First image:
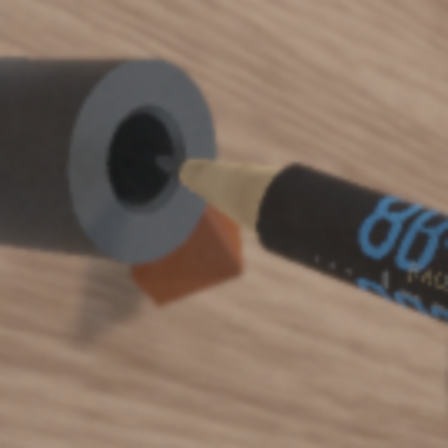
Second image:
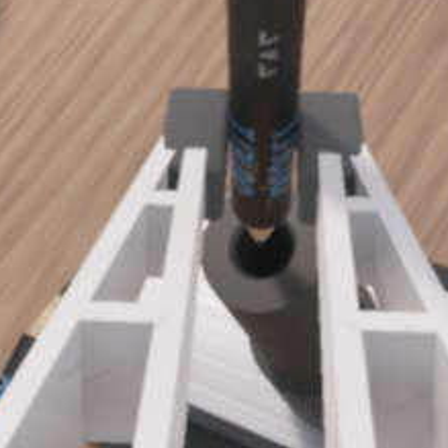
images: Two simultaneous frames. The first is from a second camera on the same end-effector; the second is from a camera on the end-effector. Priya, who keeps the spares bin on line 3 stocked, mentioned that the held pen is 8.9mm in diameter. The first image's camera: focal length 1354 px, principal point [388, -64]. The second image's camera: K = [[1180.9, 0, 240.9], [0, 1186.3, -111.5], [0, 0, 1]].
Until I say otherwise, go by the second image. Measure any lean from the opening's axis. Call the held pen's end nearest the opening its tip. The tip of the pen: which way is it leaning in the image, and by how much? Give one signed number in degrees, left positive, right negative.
14°
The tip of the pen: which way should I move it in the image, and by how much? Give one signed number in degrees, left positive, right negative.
-14°
